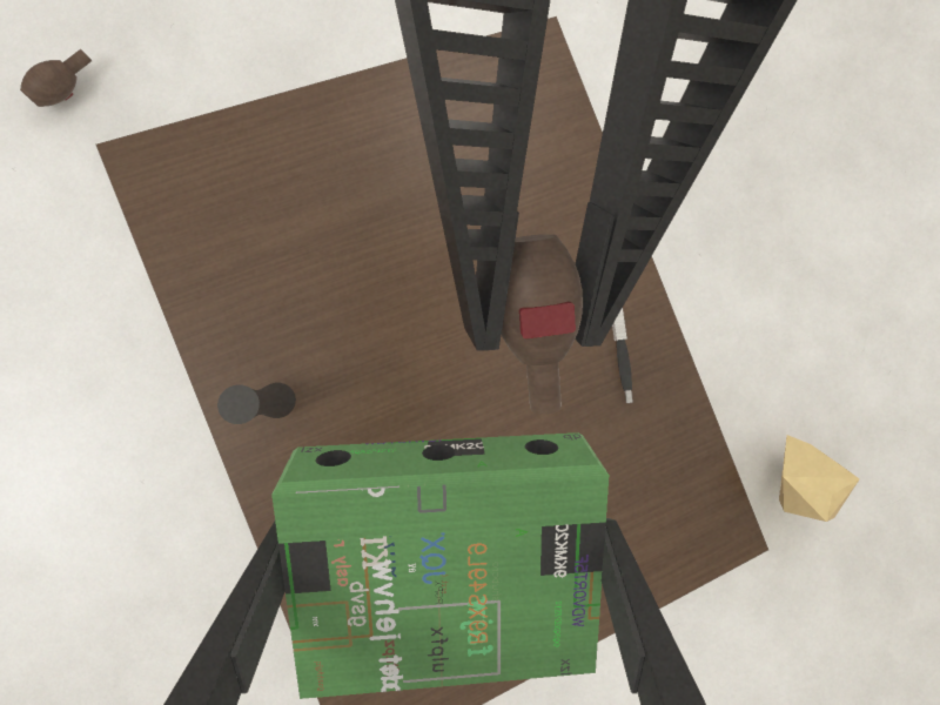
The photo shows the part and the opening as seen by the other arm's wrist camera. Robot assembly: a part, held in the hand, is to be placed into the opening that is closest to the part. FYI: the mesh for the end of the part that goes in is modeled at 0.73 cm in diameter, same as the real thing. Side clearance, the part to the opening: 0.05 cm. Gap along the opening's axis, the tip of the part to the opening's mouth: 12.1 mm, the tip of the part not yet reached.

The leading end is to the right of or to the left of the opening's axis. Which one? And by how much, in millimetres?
0.8 mm right
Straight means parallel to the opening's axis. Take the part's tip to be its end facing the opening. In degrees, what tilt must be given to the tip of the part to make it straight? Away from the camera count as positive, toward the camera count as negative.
-2°
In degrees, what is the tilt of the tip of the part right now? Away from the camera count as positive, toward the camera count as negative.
+2°
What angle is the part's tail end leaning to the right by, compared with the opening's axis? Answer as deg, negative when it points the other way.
-6
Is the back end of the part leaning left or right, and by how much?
Left, 6°
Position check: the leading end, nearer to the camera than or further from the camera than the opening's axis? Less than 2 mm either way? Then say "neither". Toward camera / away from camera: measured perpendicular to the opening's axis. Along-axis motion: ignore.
nearer
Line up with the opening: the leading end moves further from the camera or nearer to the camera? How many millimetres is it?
4.1 mm further
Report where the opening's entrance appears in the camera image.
[541, 447]
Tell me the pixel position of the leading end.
[545, 407]
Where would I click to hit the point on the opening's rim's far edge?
[541, 439]
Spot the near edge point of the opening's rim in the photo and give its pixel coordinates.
[541, 454]
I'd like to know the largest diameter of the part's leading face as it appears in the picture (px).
32
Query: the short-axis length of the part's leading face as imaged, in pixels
13
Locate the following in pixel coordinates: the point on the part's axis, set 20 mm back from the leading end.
[539, 324]
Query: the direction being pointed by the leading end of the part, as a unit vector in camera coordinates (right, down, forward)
[0.12, 0.94, 0.31]
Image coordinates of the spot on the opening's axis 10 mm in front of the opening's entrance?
[542, 409]
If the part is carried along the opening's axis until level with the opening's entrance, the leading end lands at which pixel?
[544, 455]
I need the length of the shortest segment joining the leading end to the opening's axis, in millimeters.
4.2
